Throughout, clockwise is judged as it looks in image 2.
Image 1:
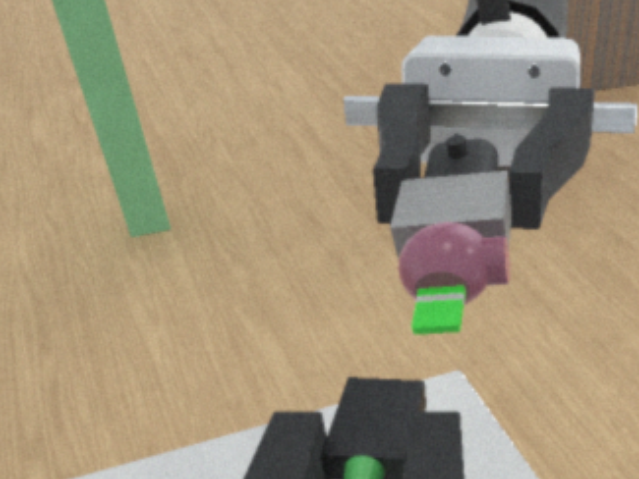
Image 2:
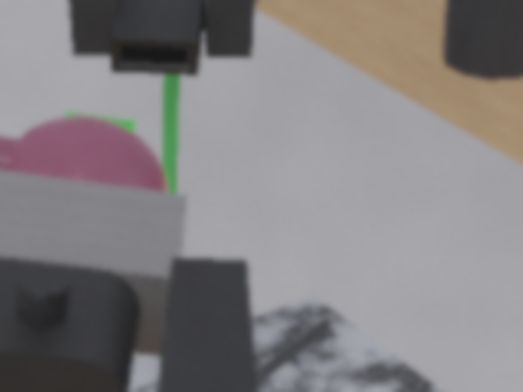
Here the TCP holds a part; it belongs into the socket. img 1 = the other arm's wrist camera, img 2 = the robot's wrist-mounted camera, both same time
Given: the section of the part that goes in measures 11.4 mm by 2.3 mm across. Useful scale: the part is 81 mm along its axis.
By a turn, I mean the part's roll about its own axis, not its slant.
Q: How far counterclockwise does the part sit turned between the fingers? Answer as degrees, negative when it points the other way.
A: -7
